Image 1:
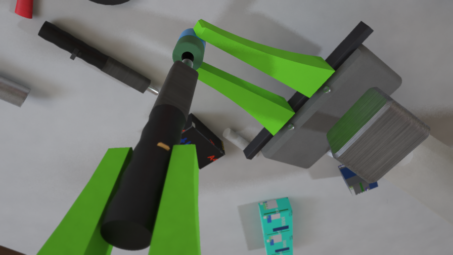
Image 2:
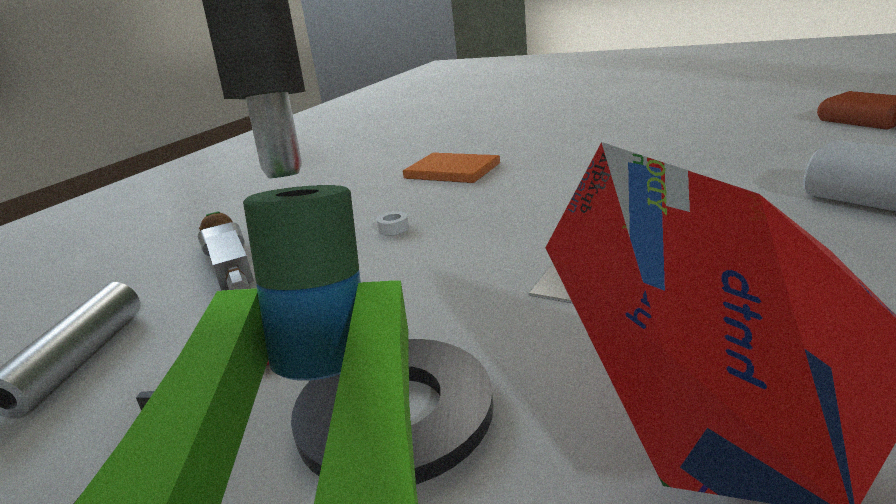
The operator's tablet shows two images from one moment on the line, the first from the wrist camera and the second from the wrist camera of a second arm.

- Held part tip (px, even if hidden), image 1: (187,63)
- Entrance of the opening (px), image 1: (187,57)
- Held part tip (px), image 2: (283,175)
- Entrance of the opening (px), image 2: (297,192)
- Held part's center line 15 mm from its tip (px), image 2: (258,54)
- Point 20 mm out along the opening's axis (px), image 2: (275,31)
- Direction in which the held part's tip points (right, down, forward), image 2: [0.13, 0.96, 0.25]
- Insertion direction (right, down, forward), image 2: [0.07, 0.96, 0.26]
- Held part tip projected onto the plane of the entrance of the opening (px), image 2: (286,194)
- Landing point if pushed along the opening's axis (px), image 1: (188,61)

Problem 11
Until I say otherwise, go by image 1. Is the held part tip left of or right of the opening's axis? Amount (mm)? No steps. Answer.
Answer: Right, 1 mm

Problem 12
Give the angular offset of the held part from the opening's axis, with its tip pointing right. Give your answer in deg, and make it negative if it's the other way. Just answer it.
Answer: 1

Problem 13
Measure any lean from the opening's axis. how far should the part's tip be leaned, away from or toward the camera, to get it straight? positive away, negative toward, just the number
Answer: +4°

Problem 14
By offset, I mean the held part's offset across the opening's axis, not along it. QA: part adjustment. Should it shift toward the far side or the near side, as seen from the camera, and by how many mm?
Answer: Near side, 1 mm

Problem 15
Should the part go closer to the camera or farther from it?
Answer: Closer

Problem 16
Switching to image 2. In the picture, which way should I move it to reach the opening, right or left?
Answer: right
